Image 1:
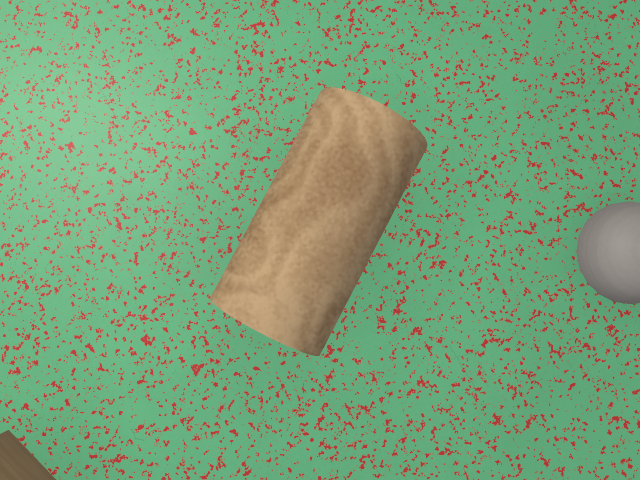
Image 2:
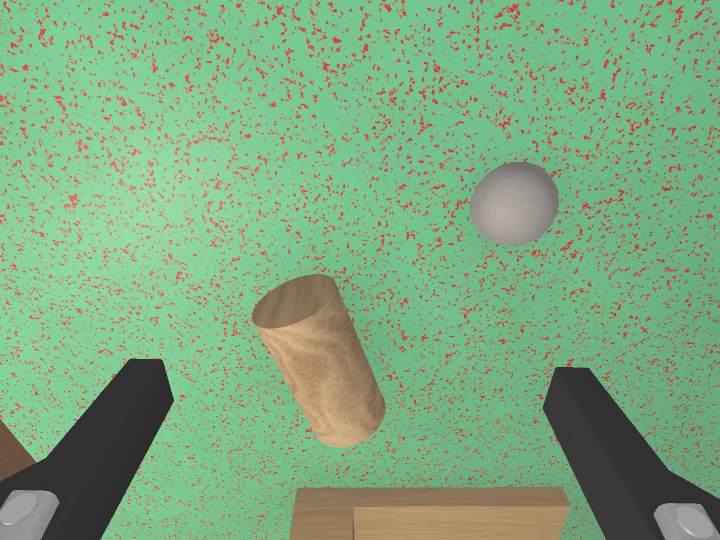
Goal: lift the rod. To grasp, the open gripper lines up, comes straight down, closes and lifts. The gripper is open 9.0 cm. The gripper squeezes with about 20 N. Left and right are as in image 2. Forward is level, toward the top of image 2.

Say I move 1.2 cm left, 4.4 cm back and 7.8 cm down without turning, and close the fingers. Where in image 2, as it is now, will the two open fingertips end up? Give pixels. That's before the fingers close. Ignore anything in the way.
[235, 329] and [434, 333]

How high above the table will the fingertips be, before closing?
1.6 cm

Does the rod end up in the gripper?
Yes.

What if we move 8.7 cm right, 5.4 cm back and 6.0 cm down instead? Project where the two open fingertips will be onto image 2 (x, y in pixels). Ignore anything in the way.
[458, 376] and [671, 380]

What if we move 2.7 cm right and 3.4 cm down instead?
[301, 303] and [594, 308]

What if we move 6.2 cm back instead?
[213, 530] and [504, 536]

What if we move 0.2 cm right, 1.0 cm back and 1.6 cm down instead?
[205, 367] and [524, 373]
